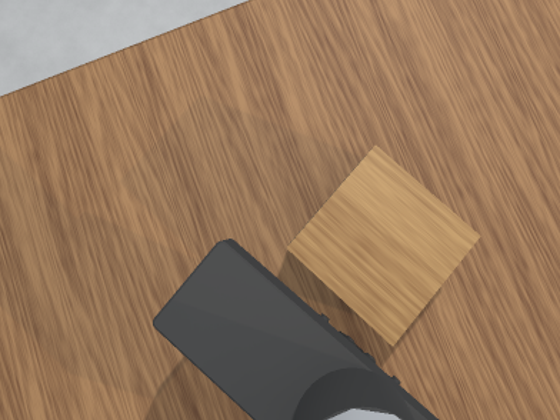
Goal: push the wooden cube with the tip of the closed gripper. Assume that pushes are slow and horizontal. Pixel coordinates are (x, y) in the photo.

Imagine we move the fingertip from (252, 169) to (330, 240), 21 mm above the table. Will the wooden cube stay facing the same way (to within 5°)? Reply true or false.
false
